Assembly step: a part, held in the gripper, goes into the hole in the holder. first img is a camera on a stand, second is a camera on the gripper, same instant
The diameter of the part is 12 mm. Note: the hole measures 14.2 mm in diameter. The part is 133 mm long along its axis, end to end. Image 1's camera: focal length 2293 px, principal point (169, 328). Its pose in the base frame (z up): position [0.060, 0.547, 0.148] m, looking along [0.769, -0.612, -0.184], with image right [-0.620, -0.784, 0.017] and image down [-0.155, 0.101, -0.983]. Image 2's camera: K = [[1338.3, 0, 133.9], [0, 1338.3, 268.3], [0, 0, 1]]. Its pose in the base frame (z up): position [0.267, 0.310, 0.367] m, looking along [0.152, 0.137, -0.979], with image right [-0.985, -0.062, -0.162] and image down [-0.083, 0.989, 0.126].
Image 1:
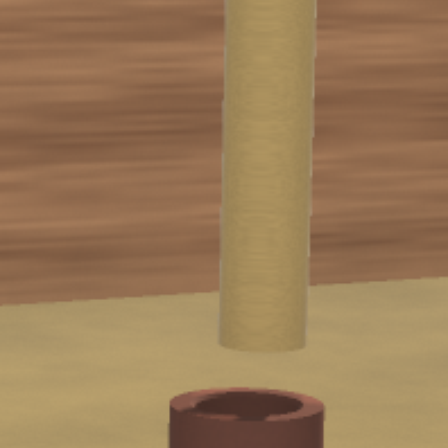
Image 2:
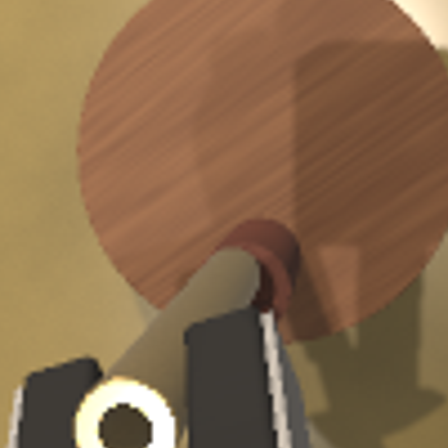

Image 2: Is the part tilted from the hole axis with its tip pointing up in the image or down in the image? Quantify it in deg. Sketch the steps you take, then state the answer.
Tip at (232, 276)
50 mm back along its center line: (205, 314)
If it were straight, that would be at (205, 314)
The difference has a component of 0.0 px up in the image
At about 5.71 px/mm, that's 0.0 / 5.71 = 0.0 mm
Its tail end leans asin(0.0 / 50) = 0° that way
Answer: 0°
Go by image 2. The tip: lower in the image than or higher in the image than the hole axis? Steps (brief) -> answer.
Tip at (232, 276), hole at (241, 290)
Gap along the axis ≈ 7.5 mm
Pushed straight in, it lands at (235, 271)
Its miss has a component of 18.9 px up in the image
Scale that way ≈ 4.61 px/mm
Offset = 18.9 / 4.61 = 4.1 mm
Answer: higher
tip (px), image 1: (262, 343)
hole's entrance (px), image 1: (246, 403)
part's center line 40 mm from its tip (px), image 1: (269, 47)
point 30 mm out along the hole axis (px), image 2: (229, 312)
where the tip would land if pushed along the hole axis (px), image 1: (261, 397)
